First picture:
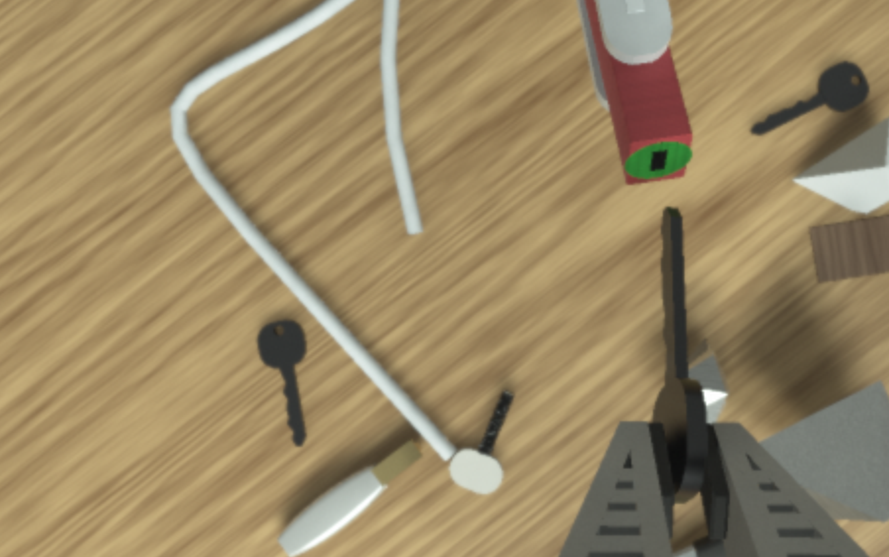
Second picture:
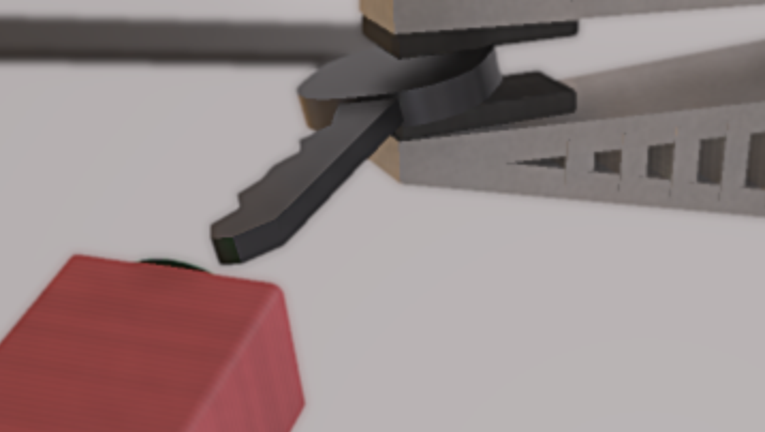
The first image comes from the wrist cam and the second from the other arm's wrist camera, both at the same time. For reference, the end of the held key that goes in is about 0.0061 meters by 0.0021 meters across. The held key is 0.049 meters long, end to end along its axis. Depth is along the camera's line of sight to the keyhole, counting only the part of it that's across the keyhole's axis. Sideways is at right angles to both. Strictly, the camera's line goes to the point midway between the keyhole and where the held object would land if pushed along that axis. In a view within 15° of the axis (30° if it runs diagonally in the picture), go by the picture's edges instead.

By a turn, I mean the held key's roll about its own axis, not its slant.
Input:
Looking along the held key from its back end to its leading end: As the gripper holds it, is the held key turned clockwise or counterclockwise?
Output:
clockwise
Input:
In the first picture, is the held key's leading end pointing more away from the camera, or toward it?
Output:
away
